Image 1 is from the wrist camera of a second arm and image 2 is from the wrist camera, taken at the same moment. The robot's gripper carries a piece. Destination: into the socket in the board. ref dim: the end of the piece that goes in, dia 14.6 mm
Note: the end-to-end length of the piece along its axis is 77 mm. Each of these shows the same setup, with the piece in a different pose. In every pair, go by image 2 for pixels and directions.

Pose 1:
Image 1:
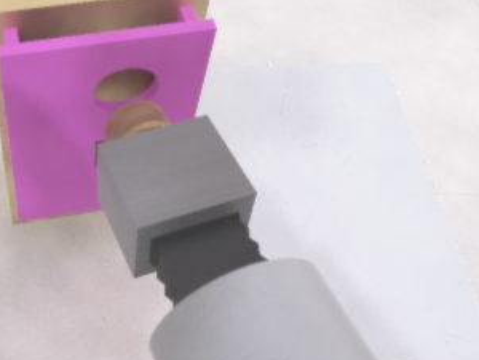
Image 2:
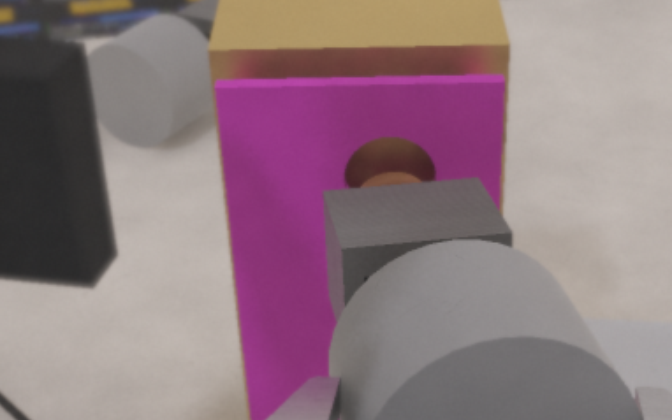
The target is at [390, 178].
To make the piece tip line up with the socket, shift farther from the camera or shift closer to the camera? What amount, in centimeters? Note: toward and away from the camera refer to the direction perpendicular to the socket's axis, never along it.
closer, 0.17 cm

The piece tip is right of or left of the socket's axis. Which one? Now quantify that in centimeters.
left, 0.01 cm
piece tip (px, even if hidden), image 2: [391, 211]
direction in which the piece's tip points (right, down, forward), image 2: [-0.19, -0.48, 0.86]

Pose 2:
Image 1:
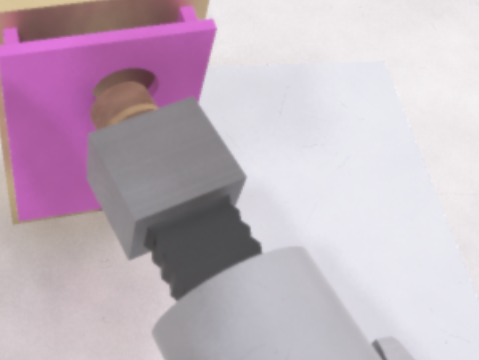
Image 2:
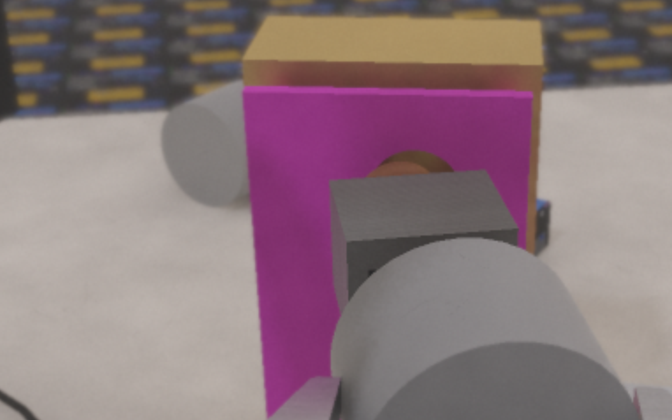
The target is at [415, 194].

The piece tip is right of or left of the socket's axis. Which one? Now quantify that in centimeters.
left, 0.27 cm
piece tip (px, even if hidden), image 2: [397, 200]
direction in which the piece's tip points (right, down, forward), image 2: [-0.17, -0.50, 0.85]

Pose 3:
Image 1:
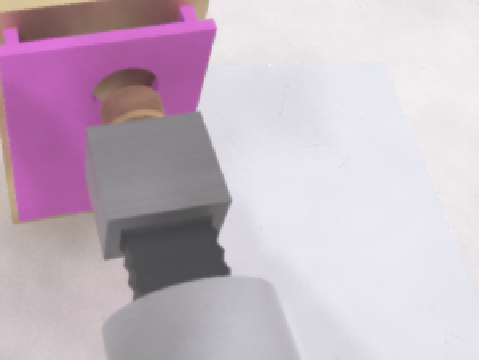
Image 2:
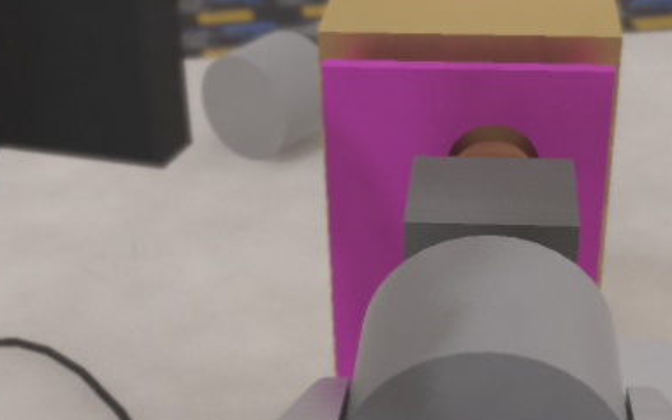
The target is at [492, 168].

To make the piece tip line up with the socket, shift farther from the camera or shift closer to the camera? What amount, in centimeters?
0.00 cm

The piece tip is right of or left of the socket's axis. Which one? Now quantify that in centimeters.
0.00 cm
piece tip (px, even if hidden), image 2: [492, 179]
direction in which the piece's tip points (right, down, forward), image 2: [0.06, -0.55, 0.83]

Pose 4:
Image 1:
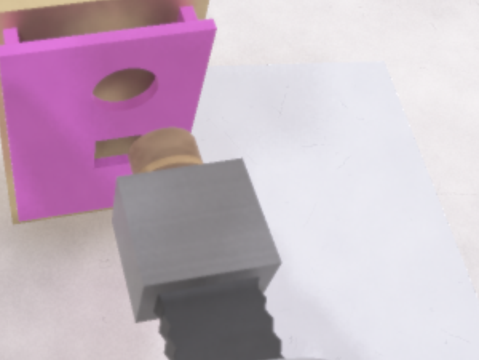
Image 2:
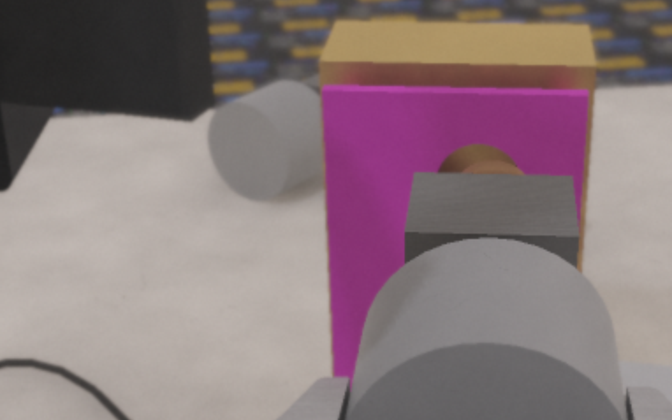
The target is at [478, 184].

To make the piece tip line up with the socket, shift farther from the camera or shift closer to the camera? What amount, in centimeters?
farther, 0.63 cm

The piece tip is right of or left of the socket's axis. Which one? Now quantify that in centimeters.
right, 0.25 cm
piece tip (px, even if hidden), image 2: [492, 199]
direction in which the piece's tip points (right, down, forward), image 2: [0.06, -0.51, 0.86]

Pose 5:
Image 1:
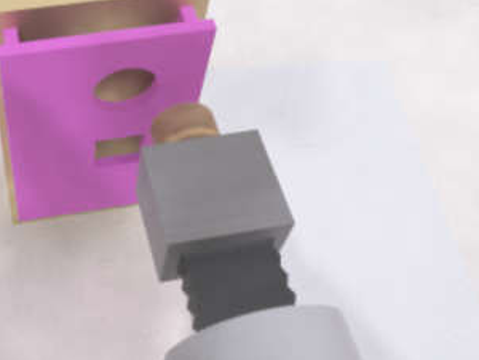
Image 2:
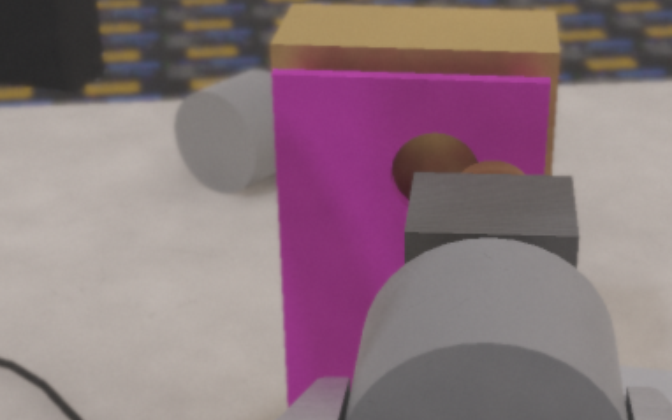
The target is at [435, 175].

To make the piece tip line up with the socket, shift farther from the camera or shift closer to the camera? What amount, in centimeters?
farther, 0.14 cm

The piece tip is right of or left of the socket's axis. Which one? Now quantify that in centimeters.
right, 1.01 cm
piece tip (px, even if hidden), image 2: [492, 199]
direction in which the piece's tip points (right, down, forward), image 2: [0.06, -0.51, 0.86]

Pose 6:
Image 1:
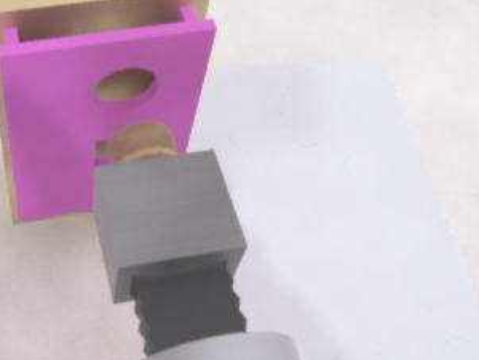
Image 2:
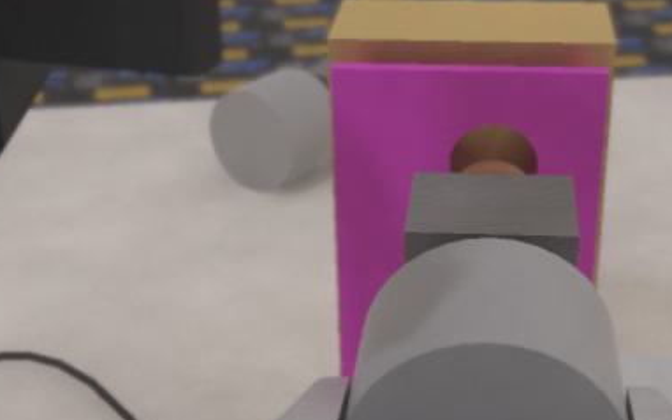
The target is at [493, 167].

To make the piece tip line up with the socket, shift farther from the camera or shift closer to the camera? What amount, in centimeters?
0.00 cm

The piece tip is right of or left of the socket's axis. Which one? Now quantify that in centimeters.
0.00 cm
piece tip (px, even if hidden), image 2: [492, 199]
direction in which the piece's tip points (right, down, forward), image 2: [0.06, -0.51, 0.86]
